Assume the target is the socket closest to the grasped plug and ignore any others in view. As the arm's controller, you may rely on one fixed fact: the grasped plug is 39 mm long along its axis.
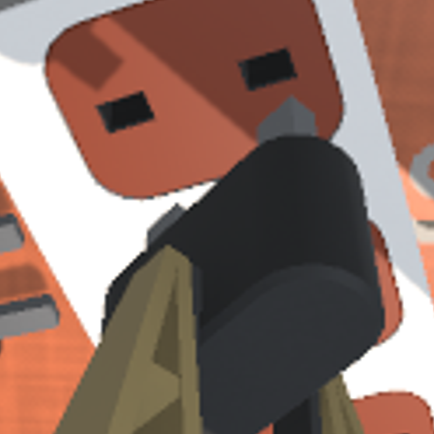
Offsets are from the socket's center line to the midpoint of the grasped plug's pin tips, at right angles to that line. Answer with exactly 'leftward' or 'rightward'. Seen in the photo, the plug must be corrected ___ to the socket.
leftward
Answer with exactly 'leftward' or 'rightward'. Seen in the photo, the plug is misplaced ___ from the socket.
rightward
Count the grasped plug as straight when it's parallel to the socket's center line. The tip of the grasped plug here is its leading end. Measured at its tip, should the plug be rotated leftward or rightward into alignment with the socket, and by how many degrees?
Leftward, 2°
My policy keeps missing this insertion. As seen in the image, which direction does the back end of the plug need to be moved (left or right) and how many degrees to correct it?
Right, 2 degrees
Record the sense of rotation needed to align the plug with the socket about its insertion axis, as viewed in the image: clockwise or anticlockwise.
clockwise
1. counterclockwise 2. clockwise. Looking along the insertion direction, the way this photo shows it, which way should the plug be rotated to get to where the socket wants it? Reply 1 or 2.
2
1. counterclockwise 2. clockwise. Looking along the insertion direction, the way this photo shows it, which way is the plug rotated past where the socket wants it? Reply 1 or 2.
1
